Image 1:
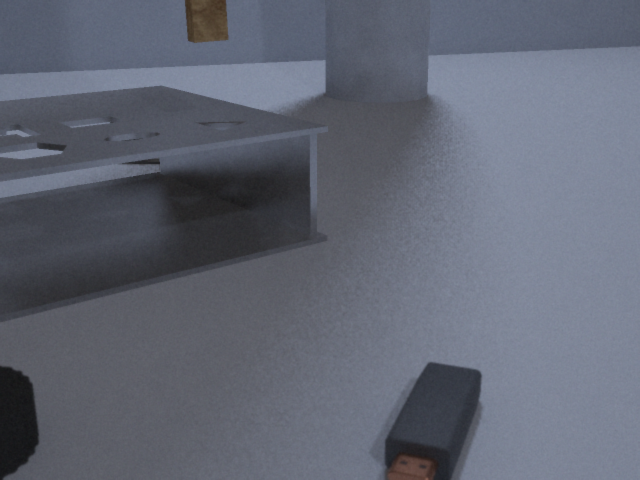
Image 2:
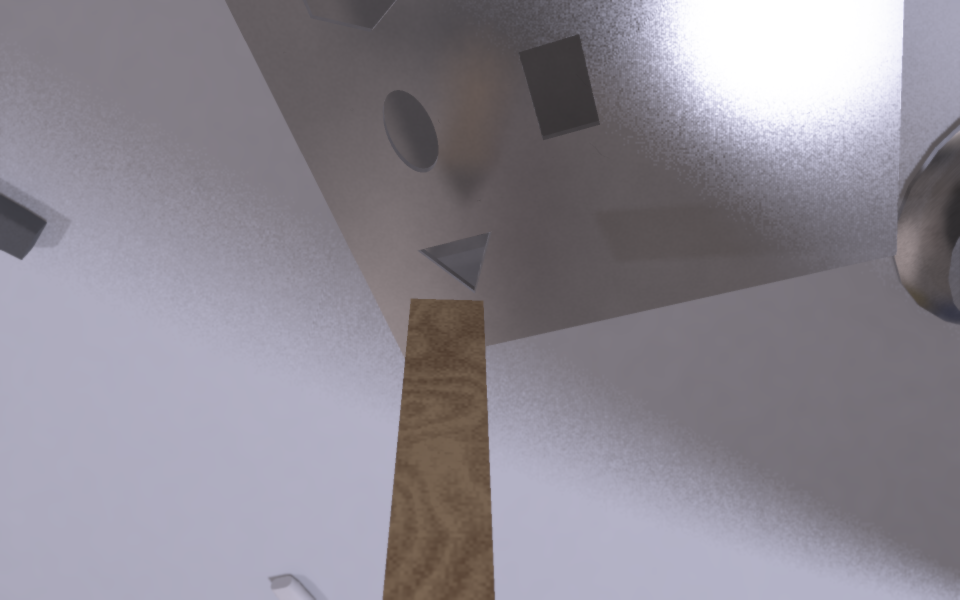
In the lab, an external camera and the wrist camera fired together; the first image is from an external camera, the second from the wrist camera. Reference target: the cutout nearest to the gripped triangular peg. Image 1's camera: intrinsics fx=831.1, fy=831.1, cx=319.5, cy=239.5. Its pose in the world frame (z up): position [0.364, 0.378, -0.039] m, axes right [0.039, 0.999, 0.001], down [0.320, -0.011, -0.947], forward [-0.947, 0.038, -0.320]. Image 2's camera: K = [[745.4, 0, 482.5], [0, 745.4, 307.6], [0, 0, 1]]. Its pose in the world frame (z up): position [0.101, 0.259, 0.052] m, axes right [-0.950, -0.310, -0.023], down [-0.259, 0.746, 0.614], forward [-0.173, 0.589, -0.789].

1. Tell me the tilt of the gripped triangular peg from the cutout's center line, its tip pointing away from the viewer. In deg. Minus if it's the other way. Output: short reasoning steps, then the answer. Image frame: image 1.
If it were straight, the gripped triangular peg would be seen about 85° from end-on
It's seen about 87° from end-on
Its tail end leans 87 - 85 = 2° away from the viewer, so its tip points toward the viewer
Final answer: -2

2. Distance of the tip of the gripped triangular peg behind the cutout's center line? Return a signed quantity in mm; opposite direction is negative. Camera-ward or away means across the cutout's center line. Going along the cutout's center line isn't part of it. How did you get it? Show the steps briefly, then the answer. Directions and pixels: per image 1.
Image 1: tip at [203, 41], cutout at [221, 124]
Image 2: tip at [446, 316], cutout at [461, 259]
Let g be the gap along the axis, d the offset away from image 1's camera, and s the offset to the right in image 1
s ≈ -4.9 mm
In image 1 it looks 27.4 mm out along the axis: 0.98 g + 0.19 d = 27.4
In image 2 it looks -2.0 mm across the axis (right is positive): 0.99 d - 0.14 s = -2.0
Solving: g = 28.5 mm, d = -2.7 mm
Final answer: -2.7

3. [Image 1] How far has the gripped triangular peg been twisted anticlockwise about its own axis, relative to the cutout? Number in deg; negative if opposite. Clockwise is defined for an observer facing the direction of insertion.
-20
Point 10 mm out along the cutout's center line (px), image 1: [220, 95]
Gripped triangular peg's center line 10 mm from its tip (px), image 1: [201, 9]
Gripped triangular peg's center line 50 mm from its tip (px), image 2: [441, 521]
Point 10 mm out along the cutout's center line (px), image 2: [459, 284]
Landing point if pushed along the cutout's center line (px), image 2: [454, 239]
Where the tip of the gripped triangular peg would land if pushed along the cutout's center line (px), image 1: [207, 126]

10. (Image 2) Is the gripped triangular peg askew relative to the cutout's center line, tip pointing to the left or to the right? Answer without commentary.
Left
